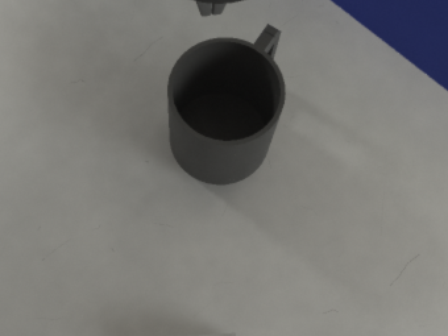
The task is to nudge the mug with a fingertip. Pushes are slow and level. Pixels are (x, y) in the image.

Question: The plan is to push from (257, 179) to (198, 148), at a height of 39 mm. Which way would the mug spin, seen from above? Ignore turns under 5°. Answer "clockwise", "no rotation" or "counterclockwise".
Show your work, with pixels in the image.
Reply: In the image, it goes mostly left.
The center of mass is at (226, 112).
The push's line passes below the center of mass.
Pushing left, below the center of mass, turns it clockwise.
Answer: clockwise
